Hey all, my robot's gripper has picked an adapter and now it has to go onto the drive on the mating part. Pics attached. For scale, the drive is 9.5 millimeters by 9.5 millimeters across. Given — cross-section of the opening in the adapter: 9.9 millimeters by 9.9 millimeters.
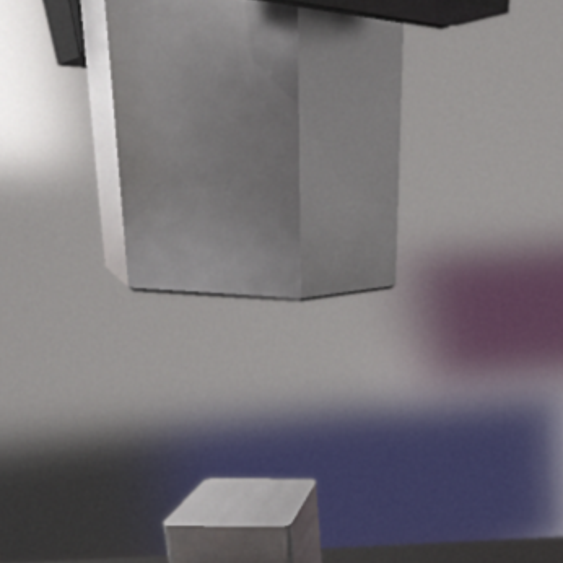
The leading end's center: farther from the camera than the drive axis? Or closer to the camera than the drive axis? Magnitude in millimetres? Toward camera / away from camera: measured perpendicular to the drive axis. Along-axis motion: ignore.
Closer, 2 mm
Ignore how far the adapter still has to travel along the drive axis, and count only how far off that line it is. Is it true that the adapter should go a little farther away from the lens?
Yes
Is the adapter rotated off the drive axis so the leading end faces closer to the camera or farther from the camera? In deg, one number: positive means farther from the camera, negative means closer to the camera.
1
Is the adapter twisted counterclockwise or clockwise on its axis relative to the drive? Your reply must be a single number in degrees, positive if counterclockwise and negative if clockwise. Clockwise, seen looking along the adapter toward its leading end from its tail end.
-27
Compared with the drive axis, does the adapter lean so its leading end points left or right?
Left
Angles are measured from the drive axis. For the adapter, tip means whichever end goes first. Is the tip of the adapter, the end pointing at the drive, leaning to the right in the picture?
No
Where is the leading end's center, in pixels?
(252, 280)
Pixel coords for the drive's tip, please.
(244, 500)
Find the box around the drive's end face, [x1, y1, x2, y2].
[159, 478, 317, 526]
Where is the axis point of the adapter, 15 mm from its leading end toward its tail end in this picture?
(245, 43)
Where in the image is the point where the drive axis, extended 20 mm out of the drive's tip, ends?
(216, 239)
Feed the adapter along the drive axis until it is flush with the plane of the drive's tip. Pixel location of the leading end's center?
(273, 505)
